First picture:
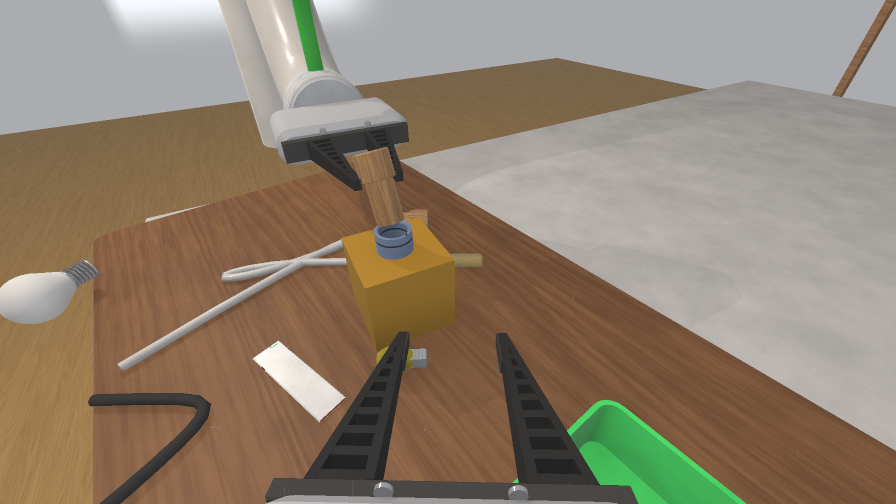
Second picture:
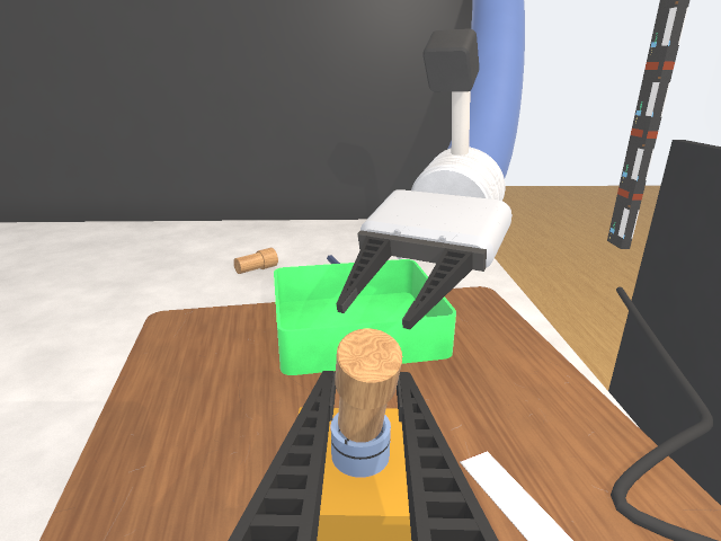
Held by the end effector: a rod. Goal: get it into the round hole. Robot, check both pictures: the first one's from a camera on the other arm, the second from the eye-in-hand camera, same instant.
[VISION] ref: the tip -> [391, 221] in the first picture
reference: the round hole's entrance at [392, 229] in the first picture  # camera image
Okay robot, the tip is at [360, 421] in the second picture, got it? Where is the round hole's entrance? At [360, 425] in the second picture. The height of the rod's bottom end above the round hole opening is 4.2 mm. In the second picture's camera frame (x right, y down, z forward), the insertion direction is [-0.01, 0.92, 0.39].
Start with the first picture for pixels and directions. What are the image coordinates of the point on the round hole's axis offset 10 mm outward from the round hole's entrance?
[391, 216]
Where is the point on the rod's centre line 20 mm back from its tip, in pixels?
[382, 191]
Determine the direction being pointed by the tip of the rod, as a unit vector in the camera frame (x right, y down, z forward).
[0.23, 0.92, 0.32]
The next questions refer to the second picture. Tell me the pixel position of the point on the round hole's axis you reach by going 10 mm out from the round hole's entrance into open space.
[360, 405]
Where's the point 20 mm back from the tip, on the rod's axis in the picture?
[364, 394]
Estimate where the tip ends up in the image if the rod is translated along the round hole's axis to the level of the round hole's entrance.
[360, 429]
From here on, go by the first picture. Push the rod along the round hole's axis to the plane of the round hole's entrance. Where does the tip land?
[391, 227]
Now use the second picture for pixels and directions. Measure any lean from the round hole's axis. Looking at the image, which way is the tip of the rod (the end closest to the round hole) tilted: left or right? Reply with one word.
left
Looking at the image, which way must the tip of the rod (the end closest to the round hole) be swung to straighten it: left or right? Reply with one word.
right
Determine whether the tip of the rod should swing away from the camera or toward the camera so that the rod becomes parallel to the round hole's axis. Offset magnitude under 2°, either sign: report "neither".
toward
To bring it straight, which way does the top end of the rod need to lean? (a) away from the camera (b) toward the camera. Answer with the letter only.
a
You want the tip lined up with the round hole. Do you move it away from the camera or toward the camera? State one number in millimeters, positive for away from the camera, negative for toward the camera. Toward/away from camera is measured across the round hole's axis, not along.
2
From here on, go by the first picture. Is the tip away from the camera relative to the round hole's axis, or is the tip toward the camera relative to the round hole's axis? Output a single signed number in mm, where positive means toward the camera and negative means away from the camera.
-2
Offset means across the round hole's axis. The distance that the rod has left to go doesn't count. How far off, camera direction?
2 mm too far from the camera.
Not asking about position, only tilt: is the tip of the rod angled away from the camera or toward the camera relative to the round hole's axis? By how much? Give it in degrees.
19° toward
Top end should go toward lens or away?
toward
